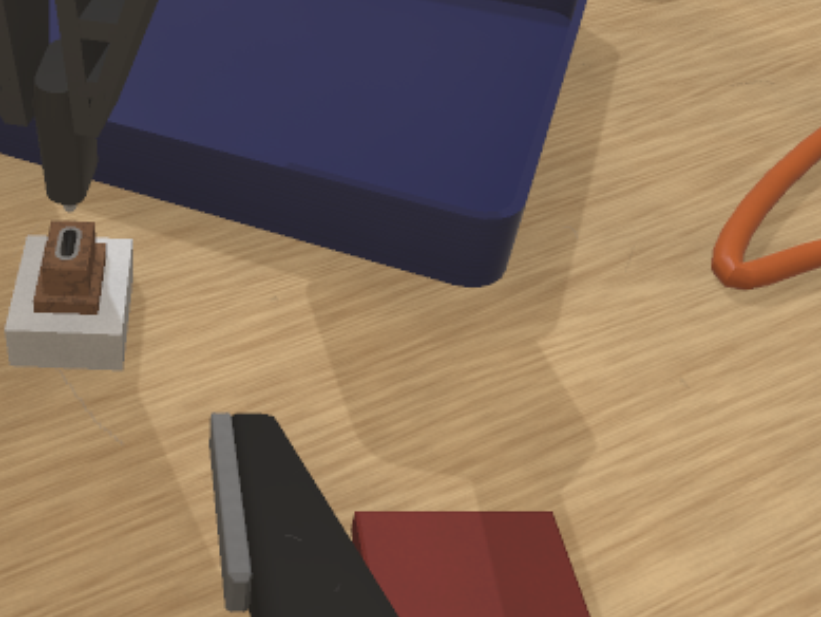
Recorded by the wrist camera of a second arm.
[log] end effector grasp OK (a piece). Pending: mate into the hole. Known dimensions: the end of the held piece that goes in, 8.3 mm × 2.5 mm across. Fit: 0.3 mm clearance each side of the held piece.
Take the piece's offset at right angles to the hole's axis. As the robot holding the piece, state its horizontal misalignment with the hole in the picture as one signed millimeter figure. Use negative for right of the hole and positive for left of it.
-1.9 mm
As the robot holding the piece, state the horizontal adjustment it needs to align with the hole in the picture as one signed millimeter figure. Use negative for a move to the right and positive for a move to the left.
+1.9 mm
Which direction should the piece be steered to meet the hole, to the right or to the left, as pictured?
It should be steered to the left.
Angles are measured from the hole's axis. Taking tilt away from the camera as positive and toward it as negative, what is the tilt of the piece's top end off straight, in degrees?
-20°
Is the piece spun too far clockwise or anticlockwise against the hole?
clockwise
